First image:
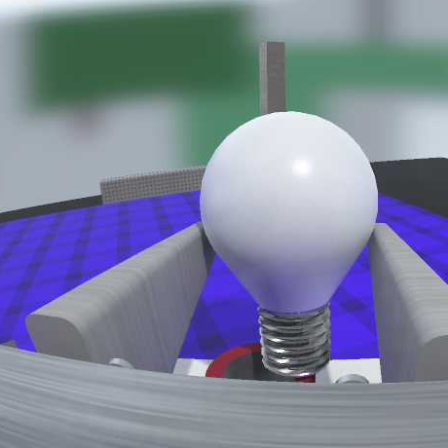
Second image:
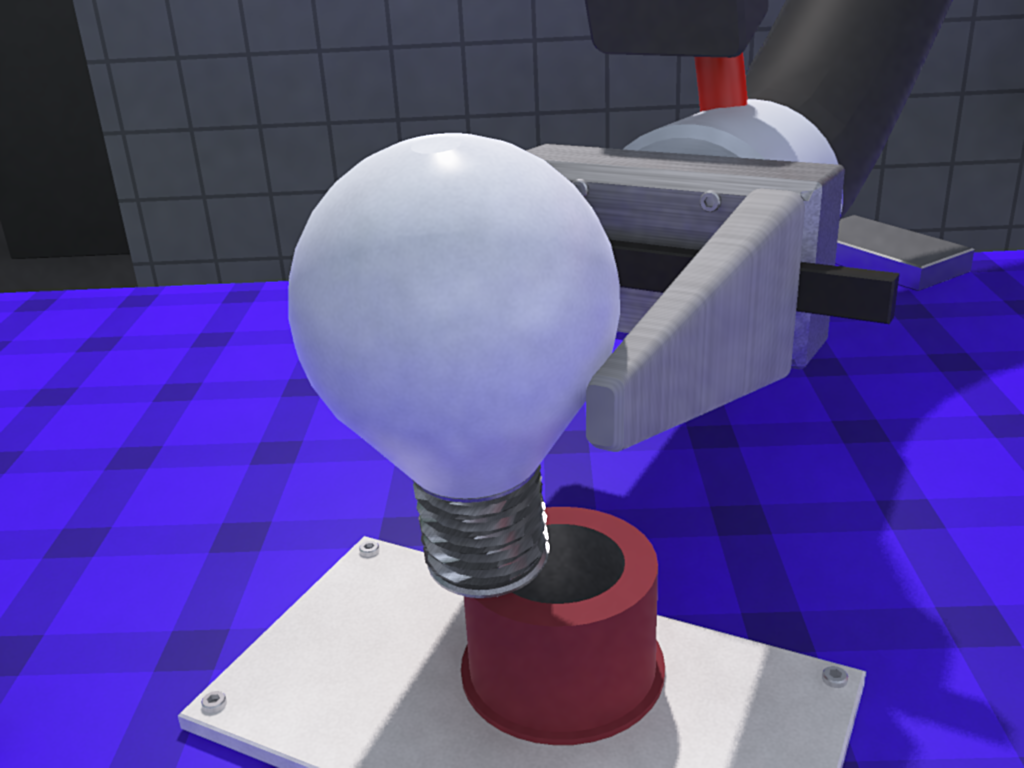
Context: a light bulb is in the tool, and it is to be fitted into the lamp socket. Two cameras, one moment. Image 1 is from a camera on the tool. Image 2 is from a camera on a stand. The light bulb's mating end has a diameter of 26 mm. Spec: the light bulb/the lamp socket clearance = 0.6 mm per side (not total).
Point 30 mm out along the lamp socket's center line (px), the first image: [251, 302]

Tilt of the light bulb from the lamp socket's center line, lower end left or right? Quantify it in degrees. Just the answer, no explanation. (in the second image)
2 degrees right

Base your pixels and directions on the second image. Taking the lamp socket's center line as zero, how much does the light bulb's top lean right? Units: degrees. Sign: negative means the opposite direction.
-2
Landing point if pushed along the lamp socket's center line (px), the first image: [297, 363]
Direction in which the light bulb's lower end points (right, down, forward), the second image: [0.08, 0.85, 0.53]
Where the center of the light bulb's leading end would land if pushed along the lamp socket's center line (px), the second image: [487, 562]
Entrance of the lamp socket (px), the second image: [558, 561]
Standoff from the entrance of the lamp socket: 1.3 mm
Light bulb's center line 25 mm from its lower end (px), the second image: [475, 460]

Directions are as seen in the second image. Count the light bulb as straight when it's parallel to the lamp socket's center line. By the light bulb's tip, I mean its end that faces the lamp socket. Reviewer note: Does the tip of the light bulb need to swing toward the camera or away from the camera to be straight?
The tip needs to swing 5° toward the camera.

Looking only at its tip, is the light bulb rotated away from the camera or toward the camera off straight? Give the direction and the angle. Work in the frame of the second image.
Away from the camera, 5°
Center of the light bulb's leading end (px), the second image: [487, 557]
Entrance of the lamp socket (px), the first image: [259, 373]
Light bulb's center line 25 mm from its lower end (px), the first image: [293, 299]
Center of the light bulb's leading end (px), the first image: [296, 360]
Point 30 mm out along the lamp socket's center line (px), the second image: [554, 435]

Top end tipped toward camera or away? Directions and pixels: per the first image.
away

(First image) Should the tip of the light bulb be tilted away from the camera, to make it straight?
Yes

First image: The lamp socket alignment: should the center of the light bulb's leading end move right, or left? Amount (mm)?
14.1 mm left

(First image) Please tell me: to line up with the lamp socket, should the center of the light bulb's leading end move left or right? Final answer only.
Left
